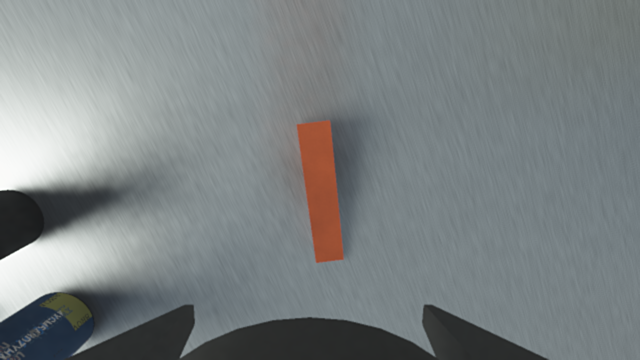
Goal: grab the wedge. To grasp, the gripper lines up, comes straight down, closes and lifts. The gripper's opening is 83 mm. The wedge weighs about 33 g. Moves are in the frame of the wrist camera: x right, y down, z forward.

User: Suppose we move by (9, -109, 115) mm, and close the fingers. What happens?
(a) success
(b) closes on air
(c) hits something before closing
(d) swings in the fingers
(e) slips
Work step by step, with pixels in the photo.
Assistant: Open fingertips: (271, 98) and (382, 100)
Their height above the table: 4 mm
Way in: clear.
Between the pads: nothing. They close 11 mm to the side of it.
Answer: b
